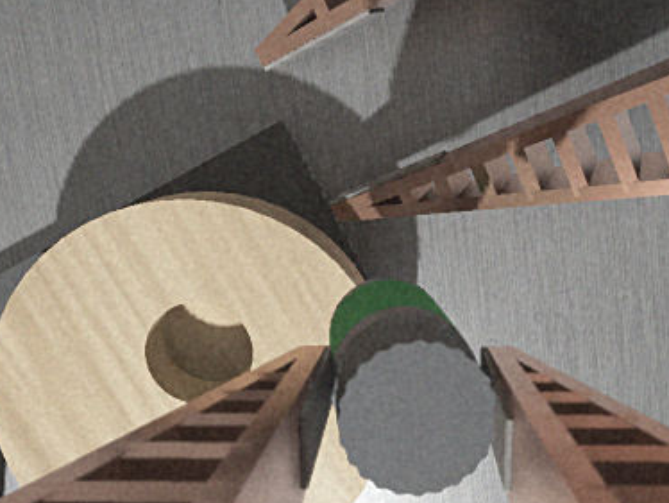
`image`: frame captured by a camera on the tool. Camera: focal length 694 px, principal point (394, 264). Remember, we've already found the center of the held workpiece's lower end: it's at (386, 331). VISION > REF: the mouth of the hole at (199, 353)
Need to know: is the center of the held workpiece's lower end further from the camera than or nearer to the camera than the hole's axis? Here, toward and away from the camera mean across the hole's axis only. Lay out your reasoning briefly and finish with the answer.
Leading end at (386, 331), hole at (199, 353)
Gap along the axis ≈ 17.5 mm
Pushed straight in, it lands at (382, 310)
Its miss has a component of 97.1 px nearer to the camera
Scale that way ≈ 4.1 px/mm
Offset = 97.1 / 4.1 = 23.7 mm
Answer: nearer
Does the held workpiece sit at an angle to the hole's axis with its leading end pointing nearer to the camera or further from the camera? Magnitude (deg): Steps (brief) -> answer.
Leading end at (386, 331)
50 mm back along its center line: (418, 418)
If it were straight, that would be at (400, 427)
The difference has a component of 13.8 px nearer to the camera
At about 6.8 px/mm, that's 13.8 / 6.8 = 2.0 mm
Its rear end leans asin(2.0 / 50) = 2° that way, so its leading end points further from the camera
Answer: further, 2°
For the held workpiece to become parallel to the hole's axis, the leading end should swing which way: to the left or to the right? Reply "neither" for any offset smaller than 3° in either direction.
neither
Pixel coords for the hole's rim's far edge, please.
(183, 401)
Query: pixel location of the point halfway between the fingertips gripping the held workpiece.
(406, 373)
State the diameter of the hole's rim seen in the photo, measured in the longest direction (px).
109 px
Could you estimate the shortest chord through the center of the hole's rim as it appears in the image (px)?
101 px
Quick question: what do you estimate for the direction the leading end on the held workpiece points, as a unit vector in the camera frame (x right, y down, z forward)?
[-0.10, -0.15, 0.98]
